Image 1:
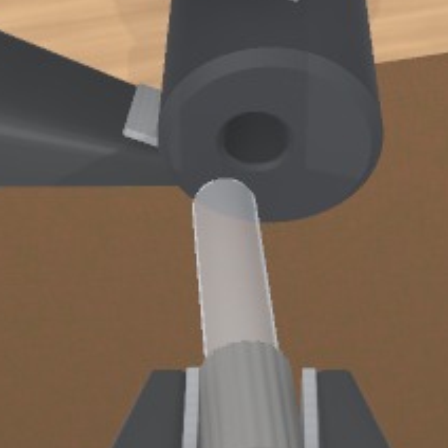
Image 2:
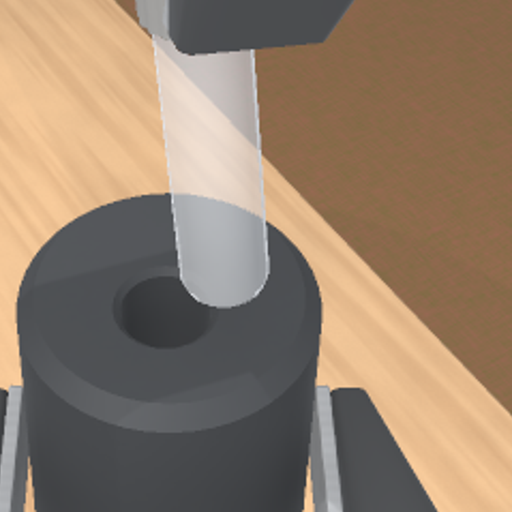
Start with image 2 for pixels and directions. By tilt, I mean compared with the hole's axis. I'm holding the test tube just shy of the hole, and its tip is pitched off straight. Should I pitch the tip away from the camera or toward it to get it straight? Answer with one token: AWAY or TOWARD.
AWAY
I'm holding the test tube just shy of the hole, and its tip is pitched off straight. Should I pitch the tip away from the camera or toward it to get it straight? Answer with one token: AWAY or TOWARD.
AWAY
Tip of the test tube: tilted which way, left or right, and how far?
5° to the right
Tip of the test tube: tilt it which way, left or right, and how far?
5° to the left
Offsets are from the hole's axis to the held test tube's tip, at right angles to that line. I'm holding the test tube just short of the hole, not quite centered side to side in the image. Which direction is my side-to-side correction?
Leftward.
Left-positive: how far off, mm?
-5 mm
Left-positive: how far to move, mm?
5 mm
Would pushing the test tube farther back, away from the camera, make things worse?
No
